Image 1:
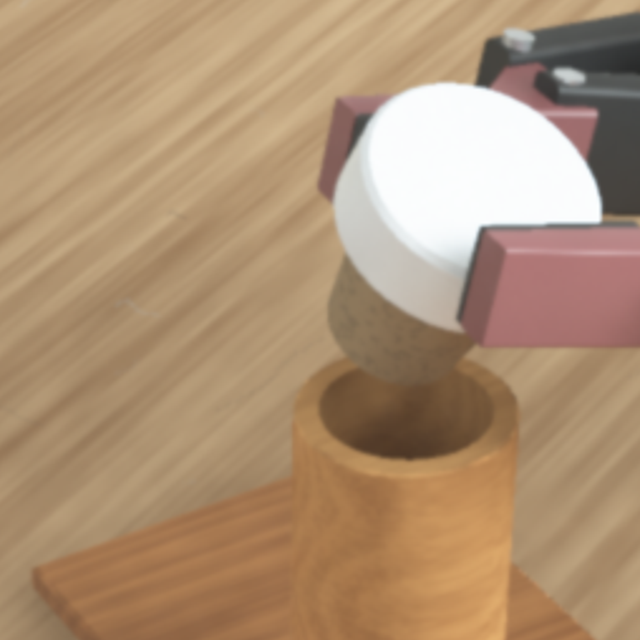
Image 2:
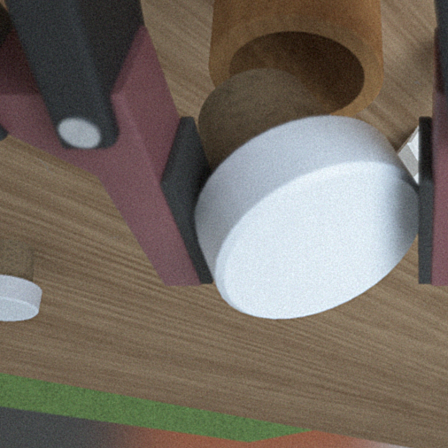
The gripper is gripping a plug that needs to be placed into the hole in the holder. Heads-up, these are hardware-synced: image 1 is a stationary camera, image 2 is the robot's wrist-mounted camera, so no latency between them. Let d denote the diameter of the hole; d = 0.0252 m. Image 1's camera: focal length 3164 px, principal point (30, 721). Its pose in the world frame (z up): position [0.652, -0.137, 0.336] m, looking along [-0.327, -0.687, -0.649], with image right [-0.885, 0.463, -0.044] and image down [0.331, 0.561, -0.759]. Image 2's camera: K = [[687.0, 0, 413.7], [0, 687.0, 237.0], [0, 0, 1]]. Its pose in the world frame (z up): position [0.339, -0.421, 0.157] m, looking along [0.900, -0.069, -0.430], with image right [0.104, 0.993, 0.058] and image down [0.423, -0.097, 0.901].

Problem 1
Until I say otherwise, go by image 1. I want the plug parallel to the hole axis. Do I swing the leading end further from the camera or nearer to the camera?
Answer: nearer

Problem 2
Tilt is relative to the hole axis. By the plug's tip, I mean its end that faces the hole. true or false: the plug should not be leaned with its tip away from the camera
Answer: true

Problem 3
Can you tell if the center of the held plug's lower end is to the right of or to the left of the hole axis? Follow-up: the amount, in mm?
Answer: left, 2.1 mm

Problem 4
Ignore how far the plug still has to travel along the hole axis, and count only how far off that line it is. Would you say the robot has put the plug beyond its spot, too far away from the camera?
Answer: Yes

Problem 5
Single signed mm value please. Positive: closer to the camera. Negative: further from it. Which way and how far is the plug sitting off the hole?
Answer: -7.1

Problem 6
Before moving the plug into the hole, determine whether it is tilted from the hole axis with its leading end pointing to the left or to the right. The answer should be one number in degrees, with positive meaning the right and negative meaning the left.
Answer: -20
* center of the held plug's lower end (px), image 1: (394, 326)
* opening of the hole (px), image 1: (406, 409)
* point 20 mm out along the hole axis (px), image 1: (411, 290)
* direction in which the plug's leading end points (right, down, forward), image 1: [-0.27, 0.49, 0.83]
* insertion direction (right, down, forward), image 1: [0.04, 0.76, 0.65]
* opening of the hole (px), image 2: (297, 78)
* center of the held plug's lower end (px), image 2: (255, 116)
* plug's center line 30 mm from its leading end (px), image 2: (320, 235)
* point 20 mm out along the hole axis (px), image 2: (296, 169)
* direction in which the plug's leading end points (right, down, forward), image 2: [-0.46, -0.72, 0.53]
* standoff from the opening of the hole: 9.4 mm
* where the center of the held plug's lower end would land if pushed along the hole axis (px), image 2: (257, 74)
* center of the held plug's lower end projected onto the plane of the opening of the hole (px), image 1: (392, 380)
